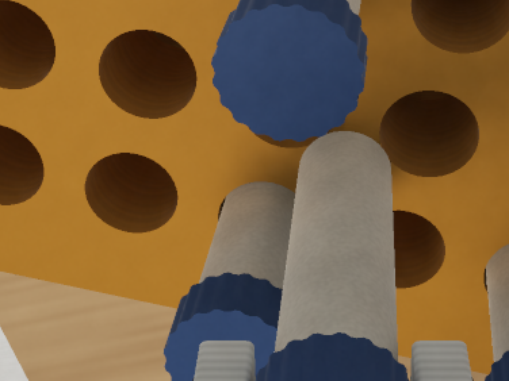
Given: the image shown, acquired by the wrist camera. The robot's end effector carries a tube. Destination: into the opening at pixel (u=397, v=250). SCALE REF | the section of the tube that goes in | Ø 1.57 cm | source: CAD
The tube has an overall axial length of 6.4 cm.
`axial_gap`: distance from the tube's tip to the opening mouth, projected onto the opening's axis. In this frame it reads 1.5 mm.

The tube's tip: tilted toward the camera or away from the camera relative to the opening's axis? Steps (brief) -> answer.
If it were straight, the tube would be seen about 32° from end-on
It's seen about 30° from end-on
Its rear end leans 32 - 30 = 2° toward the camera, so its tip points away from the camera
Answer: away
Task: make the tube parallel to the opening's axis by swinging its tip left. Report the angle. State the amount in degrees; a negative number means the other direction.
-3
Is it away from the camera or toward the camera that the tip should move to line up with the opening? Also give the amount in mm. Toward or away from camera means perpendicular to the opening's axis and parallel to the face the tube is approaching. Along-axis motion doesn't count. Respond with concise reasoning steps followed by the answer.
Tip at x=345, y=169, opening at x=397, y=250
Gap along the axis ≈ 1.5 mm
Pushed straight in, it lands at x=345, y=164
Its miss has a component of 80.2 px toward the camera
Scale that way ≈ 4.82 px/mm
Offset = 80.2 / 4.82 = 16.6 mm
Answer: 16.6 mm away
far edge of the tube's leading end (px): x=342, y=205
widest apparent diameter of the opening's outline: 95 px
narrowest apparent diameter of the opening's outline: 78 px
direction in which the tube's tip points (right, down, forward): [0.03, -0.35, 0.94]
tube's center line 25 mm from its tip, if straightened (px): x=333, y=259
